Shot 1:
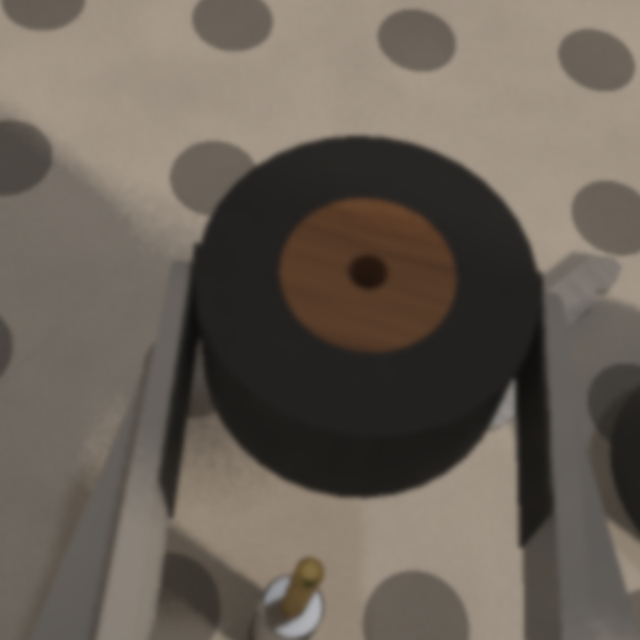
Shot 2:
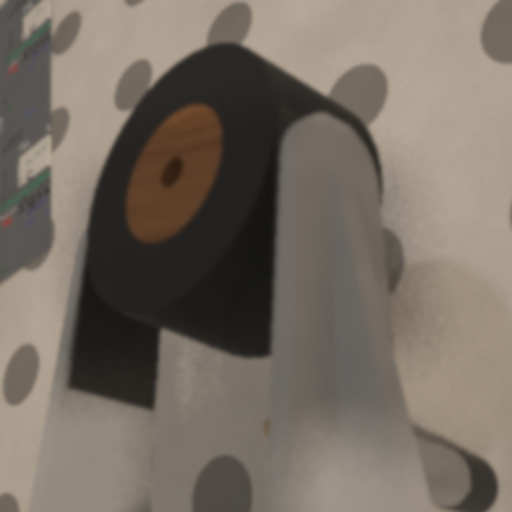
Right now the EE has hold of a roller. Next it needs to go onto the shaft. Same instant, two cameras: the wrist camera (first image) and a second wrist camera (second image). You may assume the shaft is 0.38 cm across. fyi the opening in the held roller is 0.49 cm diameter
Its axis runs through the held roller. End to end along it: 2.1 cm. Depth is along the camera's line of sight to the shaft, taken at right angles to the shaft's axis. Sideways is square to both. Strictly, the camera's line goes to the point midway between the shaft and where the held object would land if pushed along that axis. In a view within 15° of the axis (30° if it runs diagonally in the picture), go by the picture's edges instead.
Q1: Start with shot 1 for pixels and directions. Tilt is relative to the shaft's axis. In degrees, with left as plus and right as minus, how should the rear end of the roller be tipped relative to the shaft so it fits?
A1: -5°

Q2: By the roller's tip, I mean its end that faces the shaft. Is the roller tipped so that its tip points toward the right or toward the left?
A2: Its tip points toward the right.

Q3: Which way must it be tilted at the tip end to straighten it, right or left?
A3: left

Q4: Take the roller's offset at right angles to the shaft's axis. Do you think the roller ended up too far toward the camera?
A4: No

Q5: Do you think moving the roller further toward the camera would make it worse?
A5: No

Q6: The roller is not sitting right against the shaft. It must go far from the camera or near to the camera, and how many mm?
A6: Near to the camera, by 28 mm.

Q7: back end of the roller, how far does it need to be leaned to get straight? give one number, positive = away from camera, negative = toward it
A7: -2°

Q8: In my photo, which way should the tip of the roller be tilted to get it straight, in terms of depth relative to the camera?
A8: Away from the camera
